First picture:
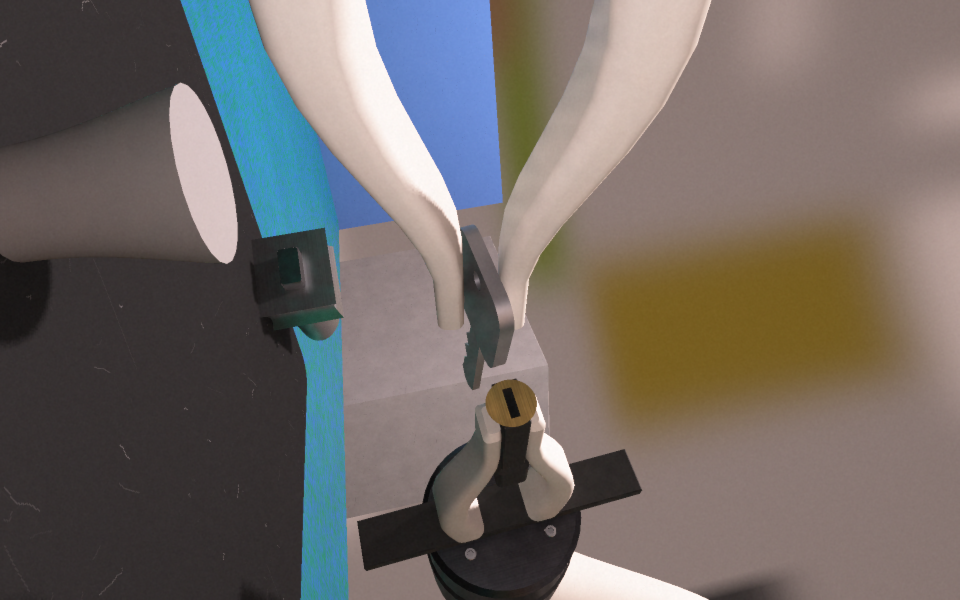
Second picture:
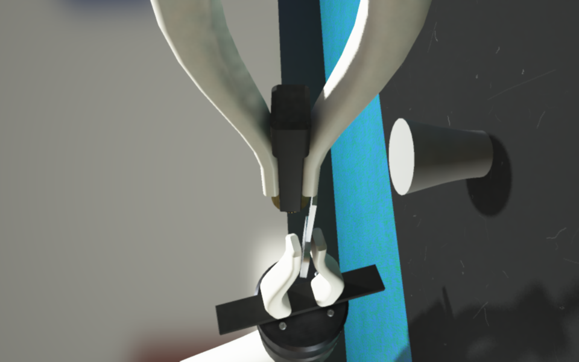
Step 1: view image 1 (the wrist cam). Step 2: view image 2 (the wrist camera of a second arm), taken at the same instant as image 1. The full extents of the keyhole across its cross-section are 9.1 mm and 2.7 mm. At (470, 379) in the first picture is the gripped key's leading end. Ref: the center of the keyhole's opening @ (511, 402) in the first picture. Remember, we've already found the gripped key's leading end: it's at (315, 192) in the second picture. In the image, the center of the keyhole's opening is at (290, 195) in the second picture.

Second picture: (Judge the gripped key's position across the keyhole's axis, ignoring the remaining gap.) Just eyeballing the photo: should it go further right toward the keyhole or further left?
It should go further left.
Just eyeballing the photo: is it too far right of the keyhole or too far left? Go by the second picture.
It's too far right.
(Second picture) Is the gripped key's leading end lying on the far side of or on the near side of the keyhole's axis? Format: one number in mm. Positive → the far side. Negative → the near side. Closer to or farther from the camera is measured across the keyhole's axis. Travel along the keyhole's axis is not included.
6.8
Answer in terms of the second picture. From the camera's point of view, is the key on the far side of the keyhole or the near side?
The far side
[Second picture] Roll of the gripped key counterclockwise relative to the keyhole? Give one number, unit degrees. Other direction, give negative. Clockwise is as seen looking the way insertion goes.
5.2
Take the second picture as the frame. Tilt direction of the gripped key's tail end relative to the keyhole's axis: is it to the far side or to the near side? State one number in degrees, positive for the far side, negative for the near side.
-5.5
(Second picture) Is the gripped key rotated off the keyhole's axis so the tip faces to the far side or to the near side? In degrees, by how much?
5.5 degrees to the far side
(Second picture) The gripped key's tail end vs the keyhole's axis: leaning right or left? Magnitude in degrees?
2.4 degrees left
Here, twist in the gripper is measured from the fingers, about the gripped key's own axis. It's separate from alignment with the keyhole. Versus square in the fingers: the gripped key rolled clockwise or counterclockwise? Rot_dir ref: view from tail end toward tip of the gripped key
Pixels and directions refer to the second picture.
counterclockwise
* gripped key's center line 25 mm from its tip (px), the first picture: (475, 338)
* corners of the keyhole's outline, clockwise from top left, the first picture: (501, 389), (511, 387), (520, 416), (511, 418)
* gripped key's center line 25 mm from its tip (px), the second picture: (309, 226)
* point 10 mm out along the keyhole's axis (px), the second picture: (290, 209)
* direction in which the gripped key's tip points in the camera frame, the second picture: [0.05, -0.63, -0.77]
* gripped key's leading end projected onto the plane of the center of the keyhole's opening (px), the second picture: (316, 182)
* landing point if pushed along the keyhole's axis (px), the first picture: (470, 391)
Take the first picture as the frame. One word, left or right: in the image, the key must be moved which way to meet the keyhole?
right
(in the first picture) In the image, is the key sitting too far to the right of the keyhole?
No
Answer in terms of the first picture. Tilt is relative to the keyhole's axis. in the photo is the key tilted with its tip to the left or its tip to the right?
left
